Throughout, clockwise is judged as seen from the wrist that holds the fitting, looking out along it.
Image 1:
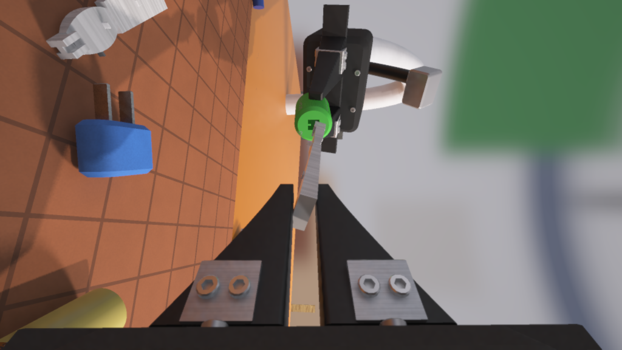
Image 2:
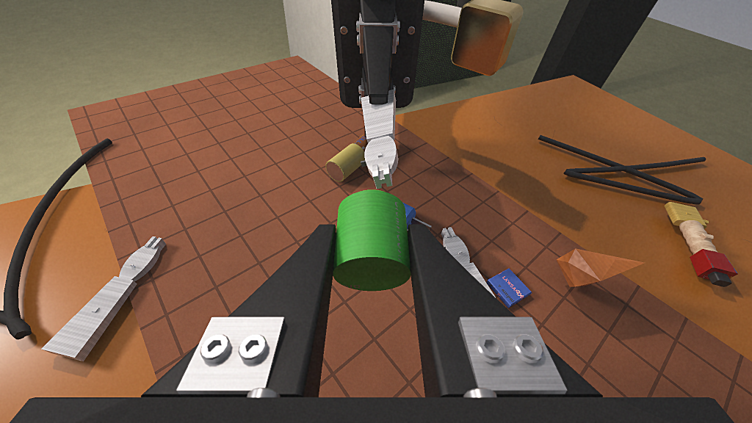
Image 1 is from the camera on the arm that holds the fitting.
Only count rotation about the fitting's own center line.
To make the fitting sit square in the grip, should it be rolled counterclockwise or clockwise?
Counterclockwise
